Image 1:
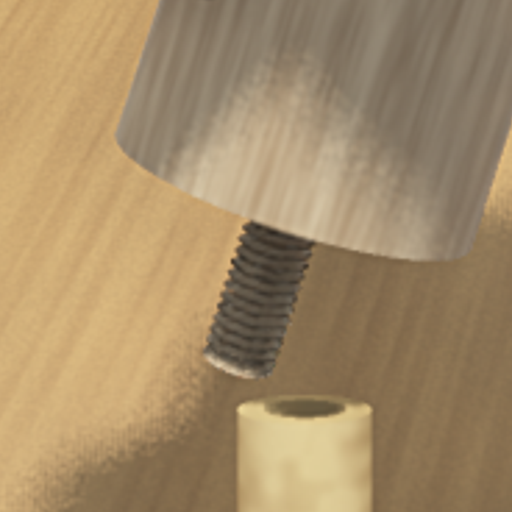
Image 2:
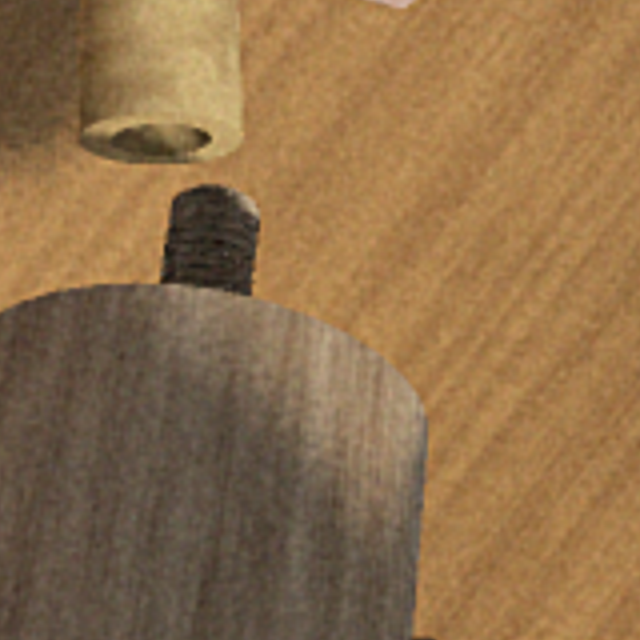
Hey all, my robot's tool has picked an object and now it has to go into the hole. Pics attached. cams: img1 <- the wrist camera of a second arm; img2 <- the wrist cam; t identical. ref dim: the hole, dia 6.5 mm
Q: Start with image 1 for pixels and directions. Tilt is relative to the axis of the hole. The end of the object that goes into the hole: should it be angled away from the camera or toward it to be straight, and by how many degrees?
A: Toward the camera, 10°

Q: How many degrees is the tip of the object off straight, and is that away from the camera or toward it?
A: 10°, away from the camera

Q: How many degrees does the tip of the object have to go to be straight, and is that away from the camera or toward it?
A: 10°, toward the camera

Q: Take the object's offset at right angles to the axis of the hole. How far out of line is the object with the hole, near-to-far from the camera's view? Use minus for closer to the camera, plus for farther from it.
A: +1.4 mm

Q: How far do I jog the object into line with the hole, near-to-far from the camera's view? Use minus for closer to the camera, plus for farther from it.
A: -1.4 mm

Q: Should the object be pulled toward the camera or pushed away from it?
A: pulled

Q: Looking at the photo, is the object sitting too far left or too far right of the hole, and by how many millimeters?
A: Too far left, 5.3 mm

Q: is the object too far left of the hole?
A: yes

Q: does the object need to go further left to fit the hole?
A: no

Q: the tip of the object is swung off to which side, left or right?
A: left
